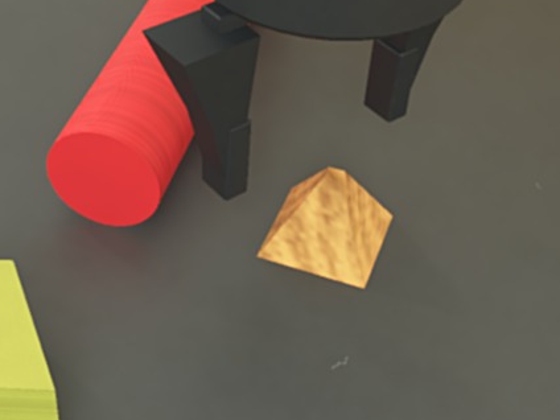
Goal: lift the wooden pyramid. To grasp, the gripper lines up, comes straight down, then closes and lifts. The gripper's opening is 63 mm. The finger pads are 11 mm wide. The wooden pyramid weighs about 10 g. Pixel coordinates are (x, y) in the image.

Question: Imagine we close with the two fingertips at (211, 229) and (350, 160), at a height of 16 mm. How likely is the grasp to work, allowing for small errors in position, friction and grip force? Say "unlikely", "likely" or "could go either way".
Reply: unlikely
